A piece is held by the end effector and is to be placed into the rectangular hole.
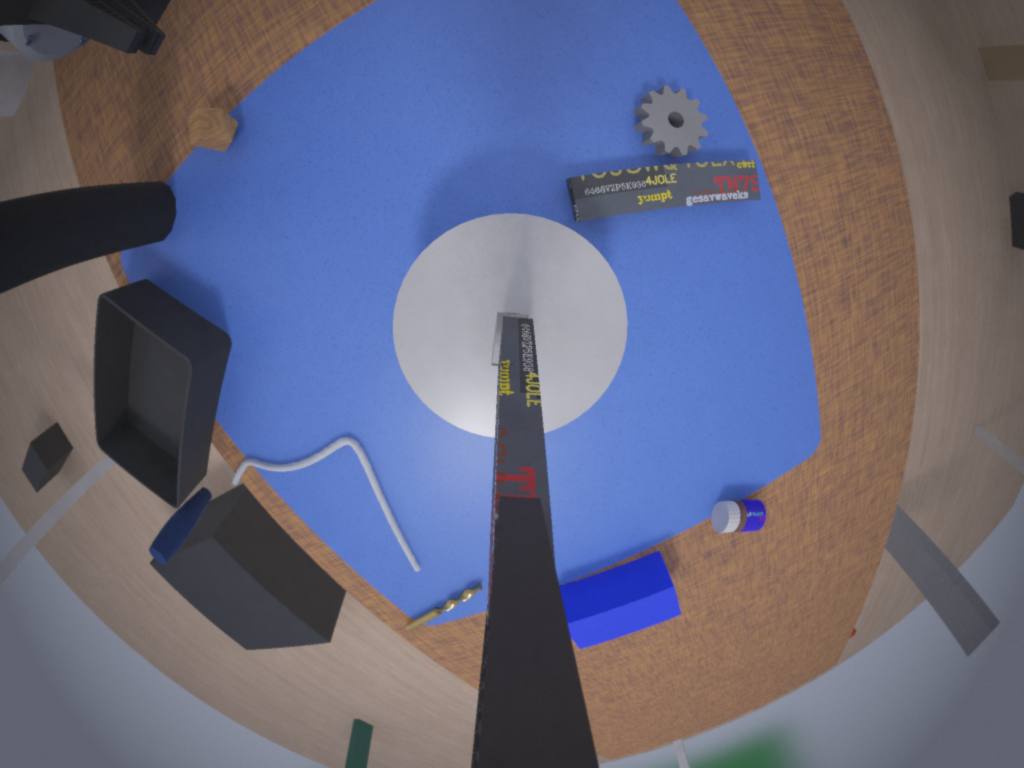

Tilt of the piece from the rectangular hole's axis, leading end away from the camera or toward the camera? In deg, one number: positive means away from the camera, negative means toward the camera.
-11.1

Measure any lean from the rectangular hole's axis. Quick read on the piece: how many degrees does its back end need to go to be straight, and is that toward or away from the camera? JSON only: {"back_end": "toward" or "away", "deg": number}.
{"back_end": "toward", "deg": 11.1}

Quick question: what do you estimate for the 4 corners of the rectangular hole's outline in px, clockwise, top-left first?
(498, 312), (527, 315), (520, 367), (492, 364)

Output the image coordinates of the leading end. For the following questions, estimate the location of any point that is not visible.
(515, 341)

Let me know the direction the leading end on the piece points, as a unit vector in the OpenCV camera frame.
[0.00, -0.58, 0.82]

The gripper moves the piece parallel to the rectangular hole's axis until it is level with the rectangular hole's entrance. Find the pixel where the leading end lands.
(514, 338)

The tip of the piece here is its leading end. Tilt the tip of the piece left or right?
Left

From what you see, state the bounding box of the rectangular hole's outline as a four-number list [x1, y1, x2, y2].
[492, 312, 527, 367]

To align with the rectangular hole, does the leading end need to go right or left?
Left

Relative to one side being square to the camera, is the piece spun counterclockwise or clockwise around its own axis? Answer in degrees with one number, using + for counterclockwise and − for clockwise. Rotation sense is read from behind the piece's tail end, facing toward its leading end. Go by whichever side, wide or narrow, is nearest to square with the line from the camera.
-6.5

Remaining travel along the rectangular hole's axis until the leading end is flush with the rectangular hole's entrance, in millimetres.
5 mm

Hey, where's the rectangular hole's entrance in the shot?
(509, 340)

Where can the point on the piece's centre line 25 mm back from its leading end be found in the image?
(515, 373)
